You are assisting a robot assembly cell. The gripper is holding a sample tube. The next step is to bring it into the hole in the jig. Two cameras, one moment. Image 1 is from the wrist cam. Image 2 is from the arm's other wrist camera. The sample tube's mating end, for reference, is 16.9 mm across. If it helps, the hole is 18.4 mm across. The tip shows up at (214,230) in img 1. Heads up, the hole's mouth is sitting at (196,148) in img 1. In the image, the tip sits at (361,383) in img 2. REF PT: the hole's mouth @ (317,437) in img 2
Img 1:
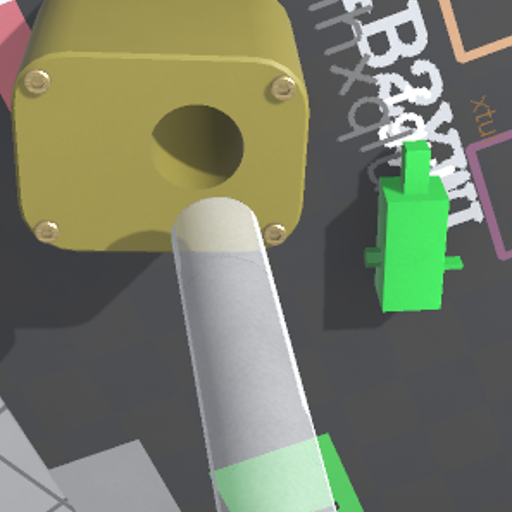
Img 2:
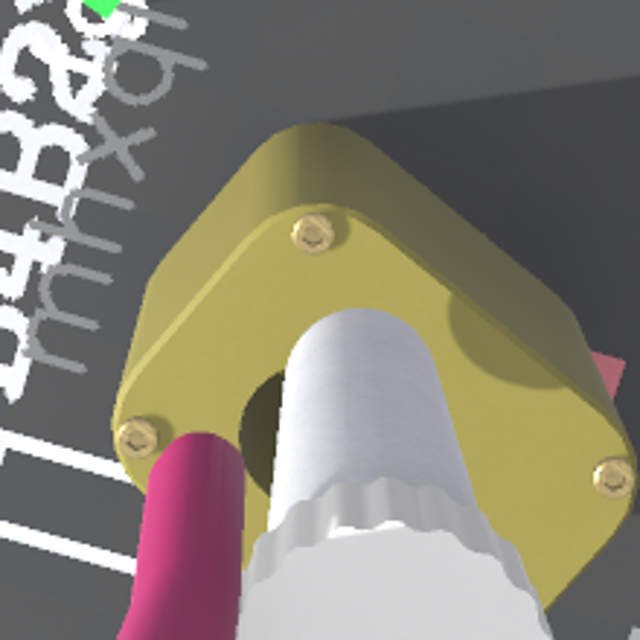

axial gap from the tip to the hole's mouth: 11.9 mm
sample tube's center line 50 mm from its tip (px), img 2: (371,505)
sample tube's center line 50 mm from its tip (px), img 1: (256,419)
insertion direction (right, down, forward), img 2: [0.01, -0.12, 0.99]
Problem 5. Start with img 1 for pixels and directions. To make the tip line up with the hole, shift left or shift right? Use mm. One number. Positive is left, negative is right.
2.9
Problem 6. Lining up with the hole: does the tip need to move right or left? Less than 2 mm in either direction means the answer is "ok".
left
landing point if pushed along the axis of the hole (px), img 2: (357,346)
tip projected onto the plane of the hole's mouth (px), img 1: (213,200)
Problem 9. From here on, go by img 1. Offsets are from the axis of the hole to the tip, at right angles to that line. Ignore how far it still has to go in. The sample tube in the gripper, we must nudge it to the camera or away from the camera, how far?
To the camera, 11.7 mm.
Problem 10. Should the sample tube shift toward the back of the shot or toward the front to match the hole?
Toward the front
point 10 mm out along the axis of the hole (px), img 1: (197,171)
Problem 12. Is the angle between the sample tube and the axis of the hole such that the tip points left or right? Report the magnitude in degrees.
left, 6 deg
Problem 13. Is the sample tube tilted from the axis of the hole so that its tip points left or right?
left
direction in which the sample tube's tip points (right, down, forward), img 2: [0.02, 0.03, 1.00]
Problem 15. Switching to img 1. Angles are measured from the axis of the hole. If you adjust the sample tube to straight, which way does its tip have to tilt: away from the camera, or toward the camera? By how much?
Away from the camera, 7 degrees
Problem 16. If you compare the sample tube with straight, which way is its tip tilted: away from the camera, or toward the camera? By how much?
Toward the camera, 7 degrees
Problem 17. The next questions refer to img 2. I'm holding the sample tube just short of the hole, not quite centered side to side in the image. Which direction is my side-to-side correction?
Leftward.
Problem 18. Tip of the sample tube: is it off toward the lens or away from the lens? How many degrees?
Away from the lens, 9°
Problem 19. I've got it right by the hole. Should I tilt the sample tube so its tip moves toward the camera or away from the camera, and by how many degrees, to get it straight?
Tip toward the camera, 9°
